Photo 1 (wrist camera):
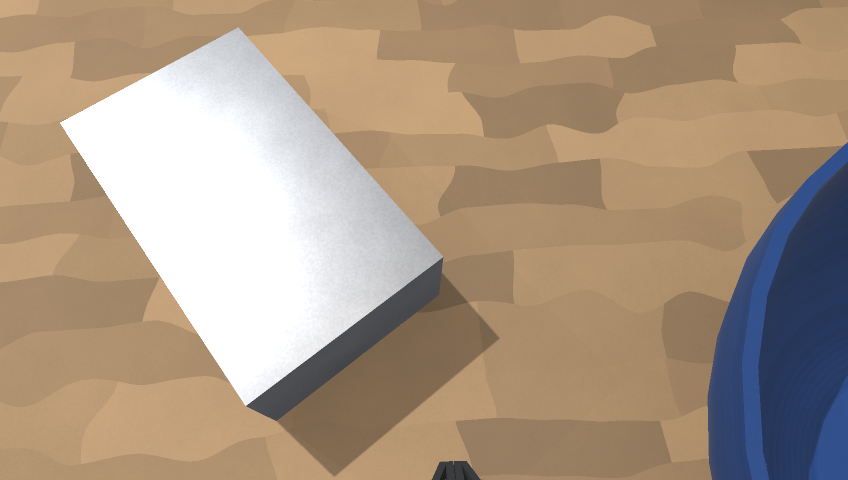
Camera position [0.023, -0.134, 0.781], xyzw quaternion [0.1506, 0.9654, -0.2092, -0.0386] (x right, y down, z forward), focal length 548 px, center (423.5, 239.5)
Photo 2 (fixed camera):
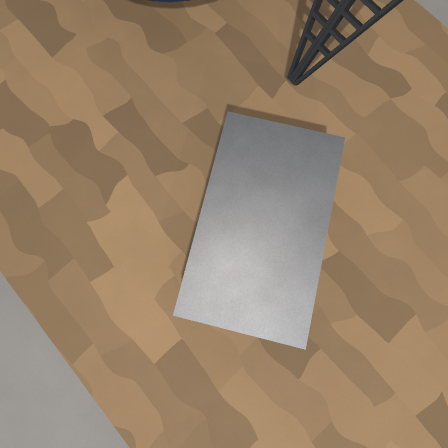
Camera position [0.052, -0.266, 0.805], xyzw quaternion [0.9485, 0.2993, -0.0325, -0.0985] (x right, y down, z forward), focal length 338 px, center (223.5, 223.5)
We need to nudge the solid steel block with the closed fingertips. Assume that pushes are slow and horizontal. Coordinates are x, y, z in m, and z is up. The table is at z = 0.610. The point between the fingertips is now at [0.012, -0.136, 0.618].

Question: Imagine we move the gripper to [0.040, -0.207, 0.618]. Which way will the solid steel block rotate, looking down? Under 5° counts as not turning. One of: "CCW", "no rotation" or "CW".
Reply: no rotation
